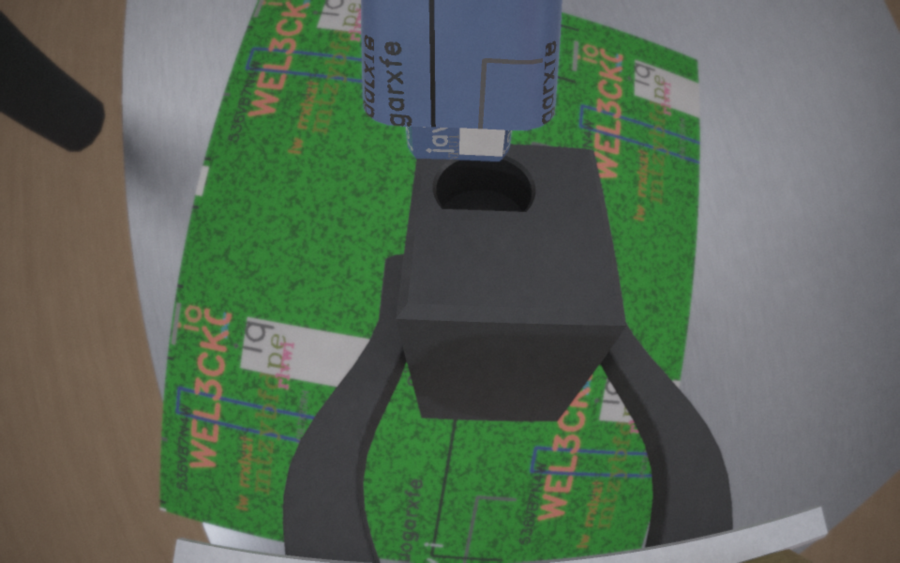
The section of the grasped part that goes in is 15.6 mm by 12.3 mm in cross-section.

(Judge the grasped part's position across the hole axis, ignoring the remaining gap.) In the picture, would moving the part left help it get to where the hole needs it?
No
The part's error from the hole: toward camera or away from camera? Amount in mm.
Toward camera, 2.2 mm.
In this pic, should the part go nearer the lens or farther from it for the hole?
Farther
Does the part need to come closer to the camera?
No.
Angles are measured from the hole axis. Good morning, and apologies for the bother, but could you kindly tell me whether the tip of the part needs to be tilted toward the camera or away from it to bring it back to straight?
Away
